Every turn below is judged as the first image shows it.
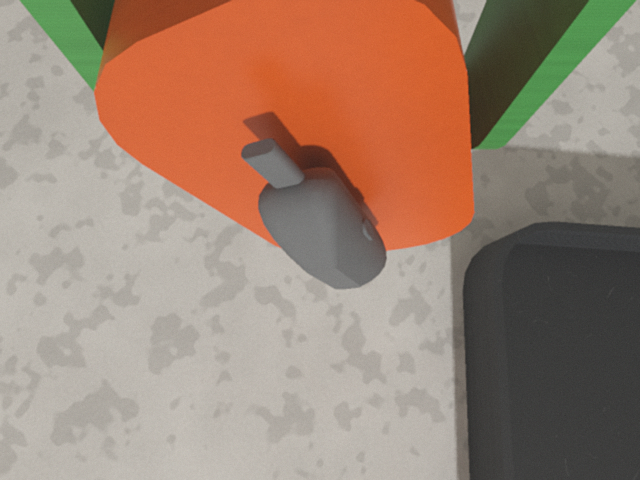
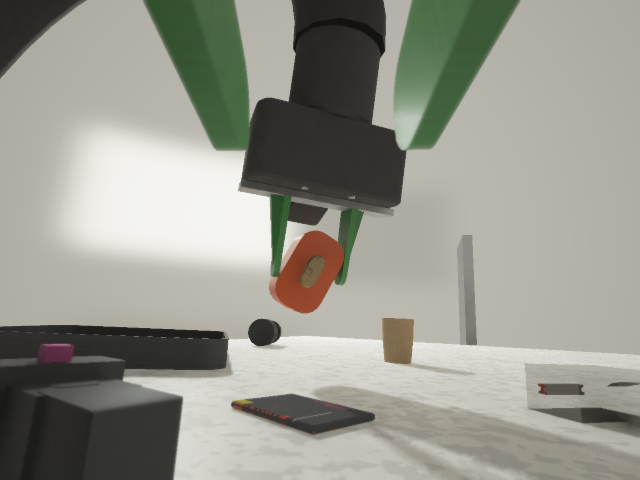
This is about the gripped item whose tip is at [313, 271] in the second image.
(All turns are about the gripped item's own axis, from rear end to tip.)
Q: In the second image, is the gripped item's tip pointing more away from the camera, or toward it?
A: toward

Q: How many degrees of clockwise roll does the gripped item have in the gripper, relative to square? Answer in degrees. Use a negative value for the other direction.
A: -23.4
